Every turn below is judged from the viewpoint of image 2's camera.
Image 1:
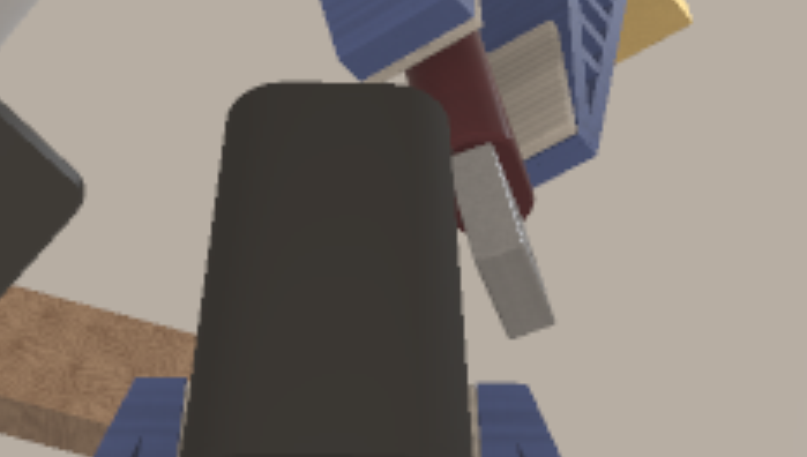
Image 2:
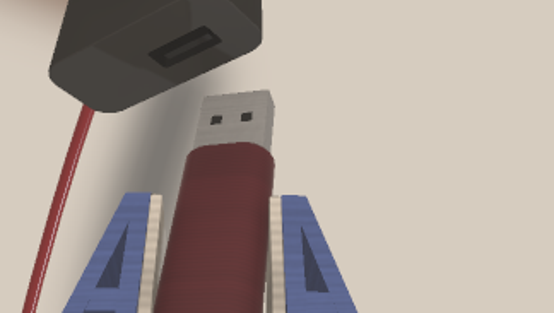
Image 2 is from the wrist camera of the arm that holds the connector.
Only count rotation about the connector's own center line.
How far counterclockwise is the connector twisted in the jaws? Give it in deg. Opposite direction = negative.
18
